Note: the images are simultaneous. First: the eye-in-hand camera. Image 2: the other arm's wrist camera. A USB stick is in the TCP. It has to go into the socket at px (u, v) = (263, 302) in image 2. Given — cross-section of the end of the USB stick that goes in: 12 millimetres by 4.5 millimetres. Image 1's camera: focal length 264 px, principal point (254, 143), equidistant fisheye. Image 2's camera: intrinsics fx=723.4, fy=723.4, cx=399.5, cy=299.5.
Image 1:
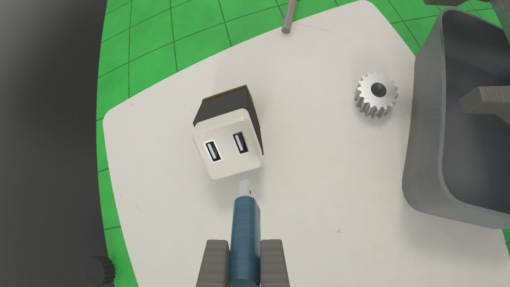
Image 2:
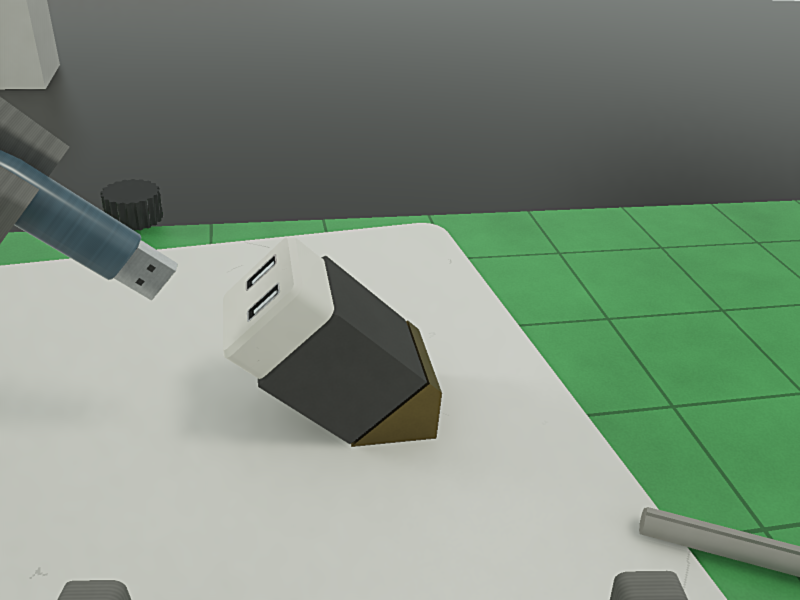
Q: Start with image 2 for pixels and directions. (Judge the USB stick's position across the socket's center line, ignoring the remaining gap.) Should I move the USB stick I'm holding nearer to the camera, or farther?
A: I should move it nearer.
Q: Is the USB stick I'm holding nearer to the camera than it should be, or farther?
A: It's farther than it should be.
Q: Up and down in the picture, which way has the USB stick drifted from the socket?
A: Down
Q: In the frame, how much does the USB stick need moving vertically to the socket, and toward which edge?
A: 11.1 mm, toward the top edge
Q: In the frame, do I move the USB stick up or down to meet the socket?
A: up
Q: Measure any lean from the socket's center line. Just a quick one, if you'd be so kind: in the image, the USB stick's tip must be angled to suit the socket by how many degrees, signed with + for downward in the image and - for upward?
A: +3°
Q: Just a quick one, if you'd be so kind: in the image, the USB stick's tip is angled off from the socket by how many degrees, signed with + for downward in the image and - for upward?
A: -3°
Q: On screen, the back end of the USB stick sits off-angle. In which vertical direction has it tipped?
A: Down
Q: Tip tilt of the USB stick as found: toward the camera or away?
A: As found, the tip is tilted 6° toward the camera.
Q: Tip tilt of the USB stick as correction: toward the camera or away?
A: As correction, the tip should be tilted 6° away from the camera.
